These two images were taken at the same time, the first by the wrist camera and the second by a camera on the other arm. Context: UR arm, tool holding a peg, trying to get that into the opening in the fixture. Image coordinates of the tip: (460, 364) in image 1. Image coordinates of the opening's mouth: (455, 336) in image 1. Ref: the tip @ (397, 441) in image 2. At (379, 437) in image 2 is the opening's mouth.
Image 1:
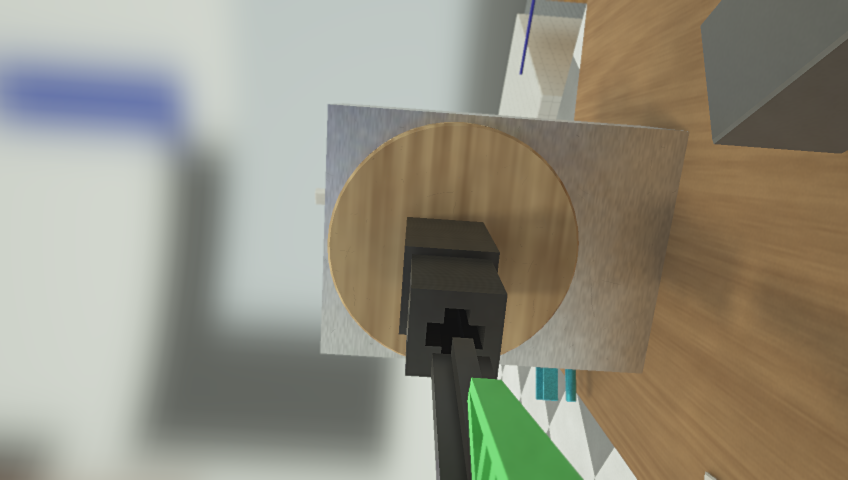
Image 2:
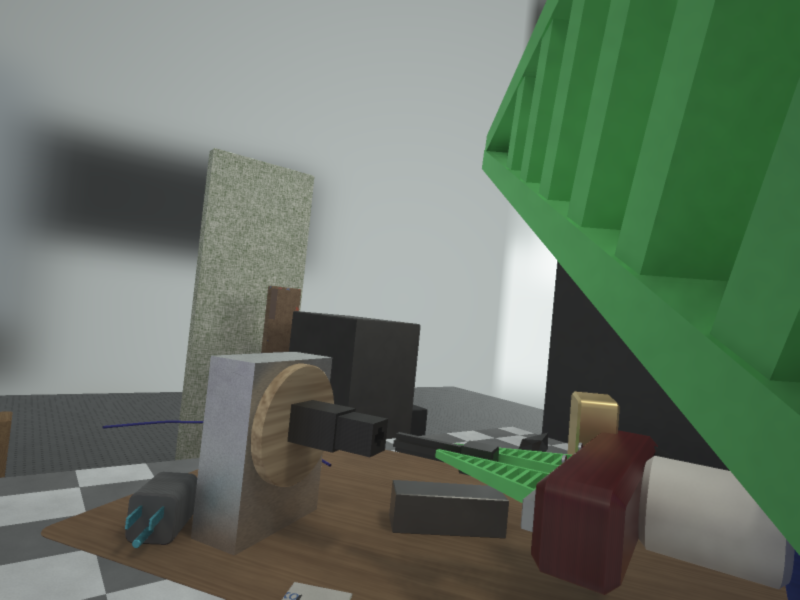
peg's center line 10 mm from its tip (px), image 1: (464, 391)
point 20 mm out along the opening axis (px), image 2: (408, 444)
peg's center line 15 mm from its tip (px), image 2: (419, 446)
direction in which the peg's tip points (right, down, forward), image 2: [-0.91, -0.07, 0.42]
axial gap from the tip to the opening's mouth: 12 mm
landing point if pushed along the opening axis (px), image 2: (379, 437)
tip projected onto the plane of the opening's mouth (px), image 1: (455, 336)
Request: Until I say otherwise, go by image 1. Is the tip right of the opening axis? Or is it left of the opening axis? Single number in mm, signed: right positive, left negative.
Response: 0
